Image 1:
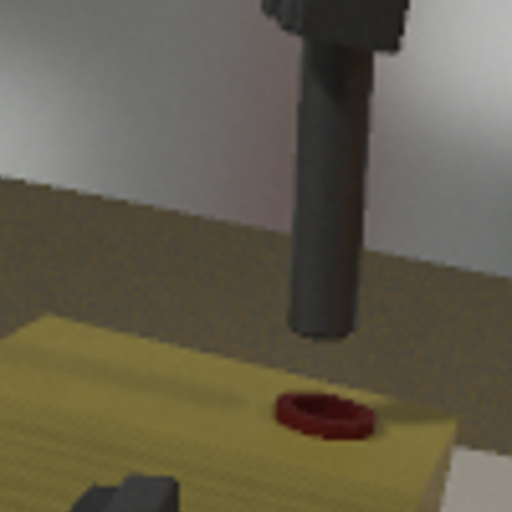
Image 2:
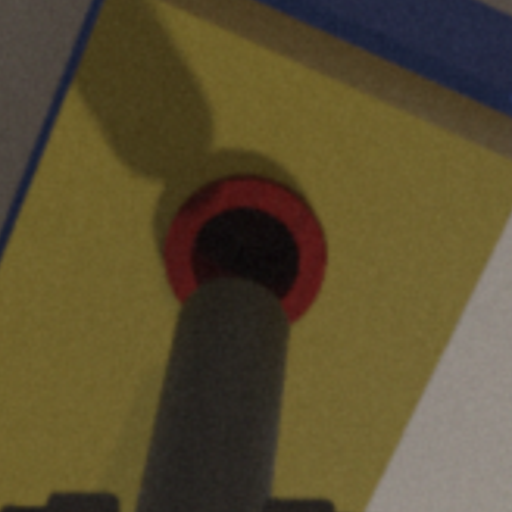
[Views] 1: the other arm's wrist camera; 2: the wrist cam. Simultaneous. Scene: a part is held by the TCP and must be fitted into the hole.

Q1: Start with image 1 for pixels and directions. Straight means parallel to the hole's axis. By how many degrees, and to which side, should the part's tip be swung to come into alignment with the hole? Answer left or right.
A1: 7 degrees, left

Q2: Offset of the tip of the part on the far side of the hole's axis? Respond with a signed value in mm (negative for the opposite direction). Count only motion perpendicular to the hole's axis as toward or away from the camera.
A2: -0.4

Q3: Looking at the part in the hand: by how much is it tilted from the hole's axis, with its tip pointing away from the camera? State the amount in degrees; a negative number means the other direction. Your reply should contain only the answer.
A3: 2

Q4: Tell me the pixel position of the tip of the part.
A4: [321, 331]

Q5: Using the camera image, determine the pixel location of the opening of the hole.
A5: [326, 408]

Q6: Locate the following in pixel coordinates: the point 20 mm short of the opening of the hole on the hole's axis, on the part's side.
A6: [347, 293]

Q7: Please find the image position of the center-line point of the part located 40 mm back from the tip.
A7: [336, 83]

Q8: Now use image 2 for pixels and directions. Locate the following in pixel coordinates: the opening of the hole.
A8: [245, 260]

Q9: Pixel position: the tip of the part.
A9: [233, 326]

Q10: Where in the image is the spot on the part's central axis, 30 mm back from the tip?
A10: [209, 471]

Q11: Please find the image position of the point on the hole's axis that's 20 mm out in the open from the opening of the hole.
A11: [231, 319]

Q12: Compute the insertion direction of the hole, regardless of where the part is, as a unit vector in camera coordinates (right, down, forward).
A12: [0.02, -0.40, 0.92]

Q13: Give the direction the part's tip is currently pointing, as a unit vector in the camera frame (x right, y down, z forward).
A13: [0.02, -0.51, 0.86]

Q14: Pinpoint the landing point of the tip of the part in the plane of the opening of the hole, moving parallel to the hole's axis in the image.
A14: [242, 288]

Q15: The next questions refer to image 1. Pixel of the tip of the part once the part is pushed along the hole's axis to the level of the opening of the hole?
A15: [308, 405]
